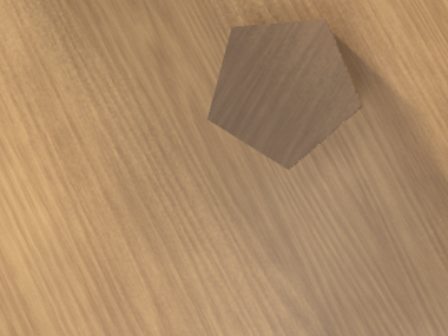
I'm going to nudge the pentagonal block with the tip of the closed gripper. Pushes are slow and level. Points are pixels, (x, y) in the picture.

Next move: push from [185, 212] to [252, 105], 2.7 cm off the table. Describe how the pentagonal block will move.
It slides, and turns clockwise by about 25° (seen from above).
